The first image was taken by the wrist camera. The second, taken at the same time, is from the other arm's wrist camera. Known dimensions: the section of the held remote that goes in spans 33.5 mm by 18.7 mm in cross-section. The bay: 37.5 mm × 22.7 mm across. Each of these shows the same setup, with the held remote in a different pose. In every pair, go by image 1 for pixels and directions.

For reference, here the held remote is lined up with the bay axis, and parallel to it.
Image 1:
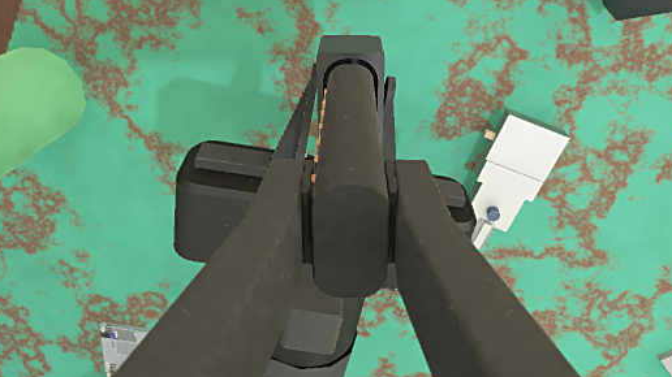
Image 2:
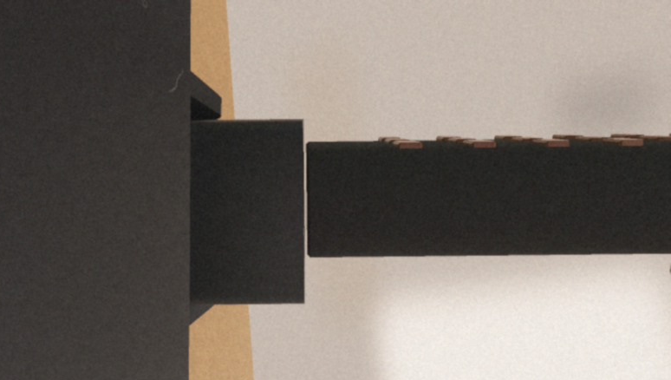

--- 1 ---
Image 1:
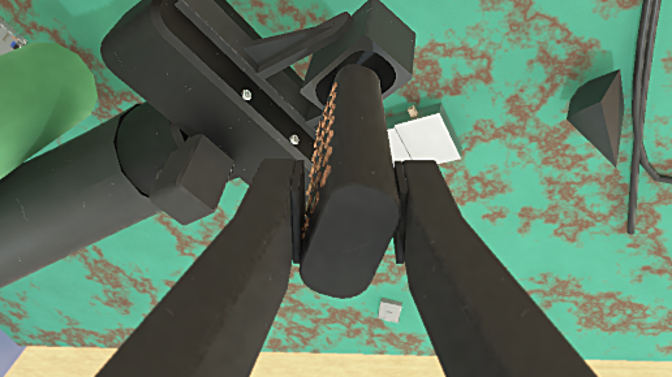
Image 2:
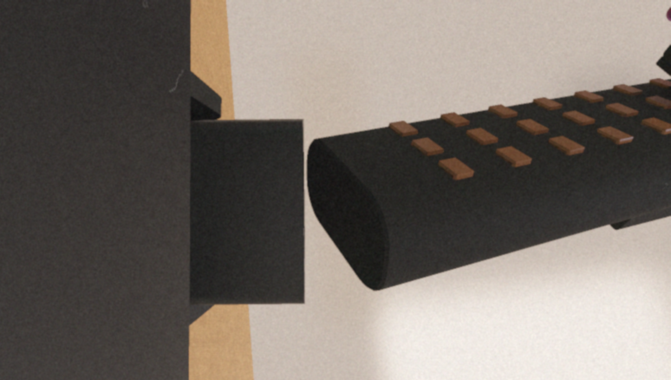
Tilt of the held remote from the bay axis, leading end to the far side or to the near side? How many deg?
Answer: 21° to the far side
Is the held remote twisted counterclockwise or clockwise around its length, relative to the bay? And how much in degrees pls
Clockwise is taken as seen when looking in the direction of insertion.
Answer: 23° counterclockwise

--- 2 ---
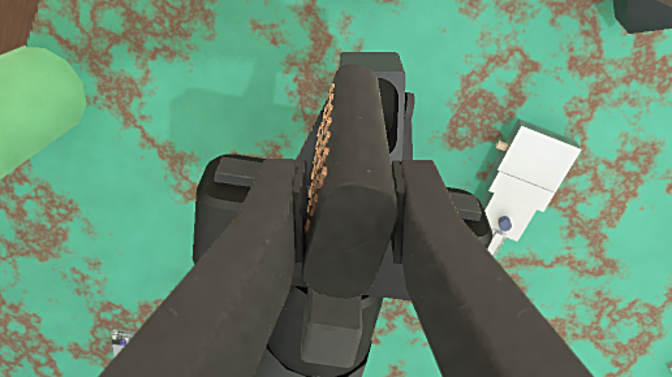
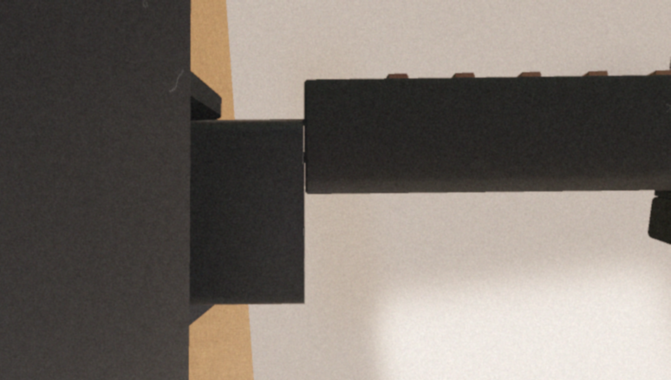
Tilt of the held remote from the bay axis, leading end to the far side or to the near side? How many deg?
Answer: 0°
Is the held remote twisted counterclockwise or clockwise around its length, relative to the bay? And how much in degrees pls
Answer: 16° clockwise
